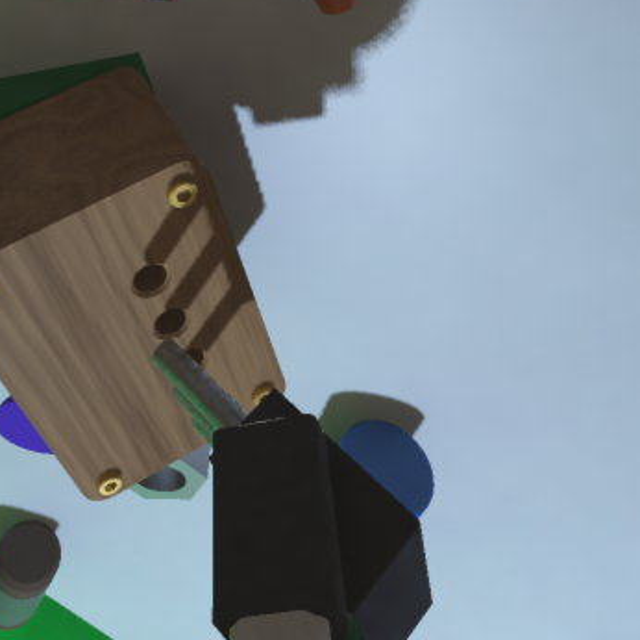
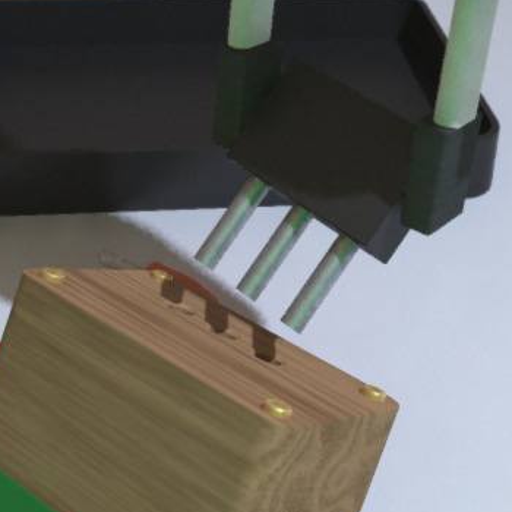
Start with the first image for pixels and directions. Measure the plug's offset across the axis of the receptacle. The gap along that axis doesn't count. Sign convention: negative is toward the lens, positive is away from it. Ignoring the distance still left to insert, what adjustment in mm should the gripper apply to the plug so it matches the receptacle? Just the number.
-3.9
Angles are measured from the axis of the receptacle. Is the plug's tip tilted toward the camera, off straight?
Yes.
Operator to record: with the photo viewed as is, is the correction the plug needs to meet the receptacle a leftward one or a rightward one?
Rightward
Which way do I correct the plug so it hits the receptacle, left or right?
right
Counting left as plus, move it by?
-2.6 mm
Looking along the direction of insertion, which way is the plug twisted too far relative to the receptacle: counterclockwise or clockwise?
counterclockwise
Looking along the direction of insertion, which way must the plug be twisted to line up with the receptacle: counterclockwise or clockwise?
clockwise
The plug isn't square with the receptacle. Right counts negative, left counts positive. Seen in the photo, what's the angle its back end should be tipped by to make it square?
18°
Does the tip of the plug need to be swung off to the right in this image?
Yes.
